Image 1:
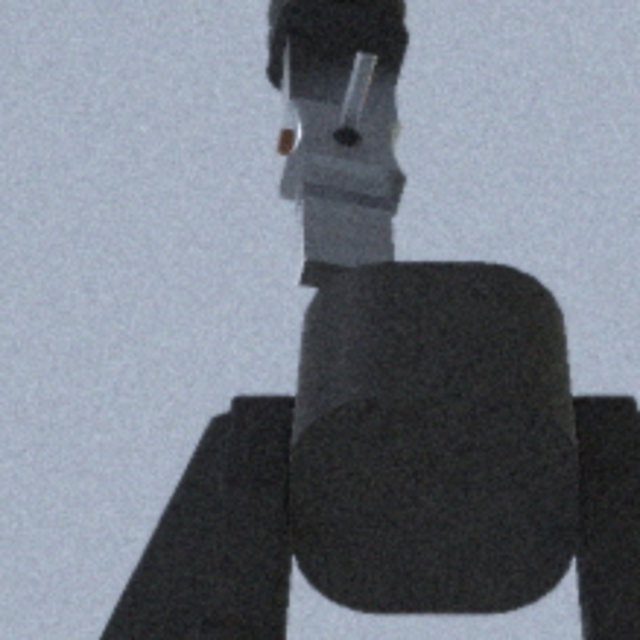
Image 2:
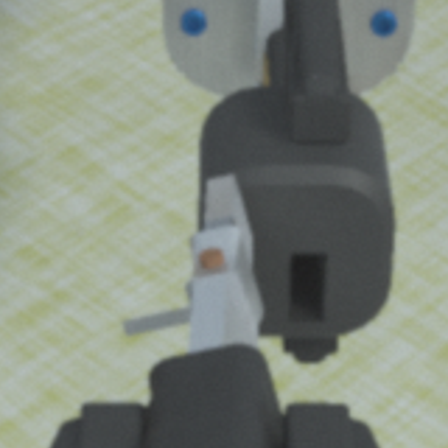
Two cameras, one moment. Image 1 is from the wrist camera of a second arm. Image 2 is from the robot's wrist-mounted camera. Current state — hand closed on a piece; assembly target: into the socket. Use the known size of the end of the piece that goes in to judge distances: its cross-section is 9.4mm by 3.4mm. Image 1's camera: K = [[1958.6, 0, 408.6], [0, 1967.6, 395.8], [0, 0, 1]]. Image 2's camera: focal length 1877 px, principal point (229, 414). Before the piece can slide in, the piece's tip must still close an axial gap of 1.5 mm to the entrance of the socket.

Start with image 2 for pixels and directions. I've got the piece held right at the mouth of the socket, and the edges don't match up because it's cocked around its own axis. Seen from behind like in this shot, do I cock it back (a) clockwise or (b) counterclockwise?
a
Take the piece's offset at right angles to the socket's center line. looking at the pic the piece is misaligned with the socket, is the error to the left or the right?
to the left
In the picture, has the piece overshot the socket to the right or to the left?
It has overshot to the left.
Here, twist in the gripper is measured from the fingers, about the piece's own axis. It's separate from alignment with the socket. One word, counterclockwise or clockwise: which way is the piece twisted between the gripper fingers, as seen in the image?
counterclockwise
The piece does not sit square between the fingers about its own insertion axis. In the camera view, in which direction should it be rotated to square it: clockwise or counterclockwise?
Clockwise
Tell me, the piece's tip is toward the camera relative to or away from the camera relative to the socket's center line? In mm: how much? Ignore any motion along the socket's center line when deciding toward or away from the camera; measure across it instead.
Toward, 13.4 mm
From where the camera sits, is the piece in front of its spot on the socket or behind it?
in front
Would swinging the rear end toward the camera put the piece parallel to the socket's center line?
No
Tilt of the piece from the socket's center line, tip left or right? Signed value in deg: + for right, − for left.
2
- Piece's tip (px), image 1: (345, 280)
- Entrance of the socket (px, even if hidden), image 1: (473, 373)
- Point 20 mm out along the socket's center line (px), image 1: (470, 267)
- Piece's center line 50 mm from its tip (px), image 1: (337, 43)
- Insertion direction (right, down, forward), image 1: [-0.01, 0.59, -0.81]
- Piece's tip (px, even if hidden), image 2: (230, 208)
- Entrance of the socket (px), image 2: (307, 288)
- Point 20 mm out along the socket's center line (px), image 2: (313, 375)
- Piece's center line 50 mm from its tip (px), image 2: (218, 426)
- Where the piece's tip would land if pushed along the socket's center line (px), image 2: (230, 202)
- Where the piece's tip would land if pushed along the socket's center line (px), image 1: (345, 288)
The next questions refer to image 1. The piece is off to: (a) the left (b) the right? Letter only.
a
